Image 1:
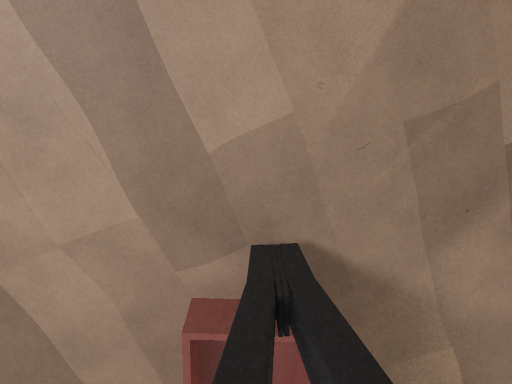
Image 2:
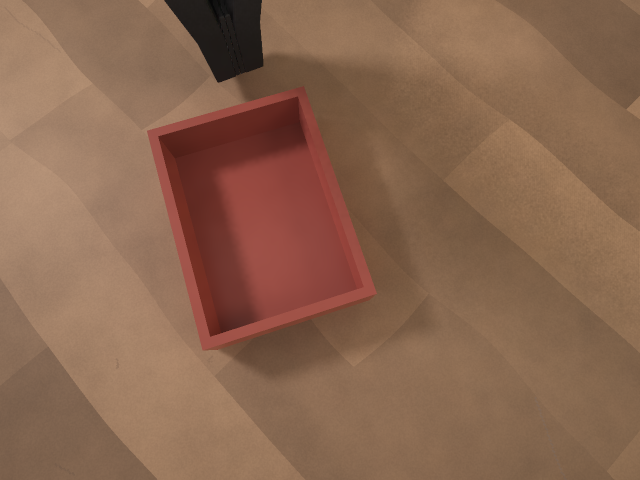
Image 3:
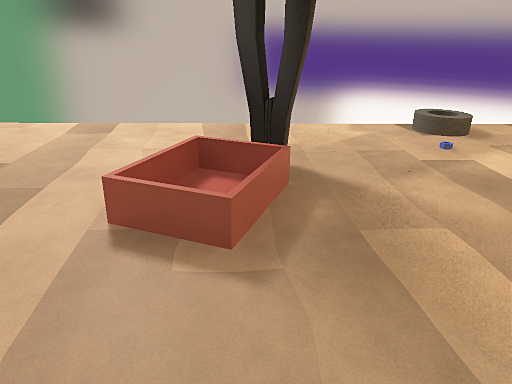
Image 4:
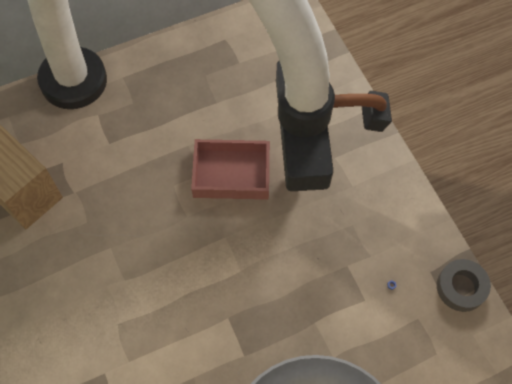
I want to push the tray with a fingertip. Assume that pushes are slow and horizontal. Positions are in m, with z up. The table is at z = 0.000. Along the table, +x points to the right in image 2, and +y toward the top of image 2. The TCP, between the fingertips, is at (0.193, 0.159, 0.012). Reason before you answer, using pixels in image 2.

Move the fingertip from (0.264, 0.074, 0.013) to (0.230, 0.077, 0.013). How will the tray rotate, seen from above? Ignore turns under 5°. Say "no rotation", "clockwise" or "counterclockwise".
Center of mass: (261, 219)
Path: (386, 228) to (309, 221)
The line of the push goes through the center of mass.
That leaves almost no lever to turn it.
Answer: no rotation
